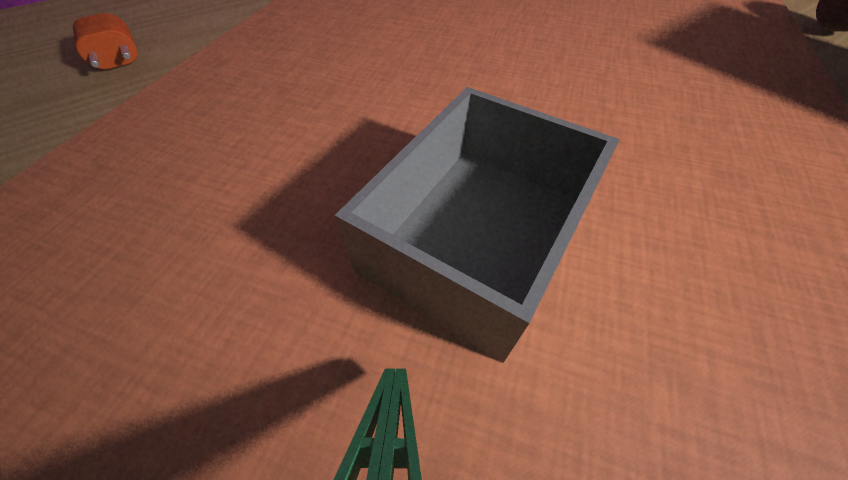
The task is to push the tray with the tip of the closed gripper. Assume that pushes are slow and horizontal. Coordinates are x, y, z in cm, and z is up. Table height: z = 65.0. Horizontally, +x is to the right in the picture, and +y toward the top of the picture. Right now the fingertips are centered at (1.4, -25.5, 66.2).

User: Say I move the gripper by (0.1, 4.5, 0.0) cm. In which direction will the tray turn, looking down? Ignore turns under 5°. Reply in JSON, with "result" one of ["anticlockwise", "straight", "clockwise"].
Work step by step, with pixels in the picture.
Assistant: The push goes from (395, 375) to (403, 258).
In the picture, it goes mostly up.
The center of mass is at (481, 214). Projected to the push's height, it's at (480, 218).
The push's line passes left of the center of mass.
Pushing up, left of the center of mass, turns it clockwise.
Answer: {"result": "clockwise"}
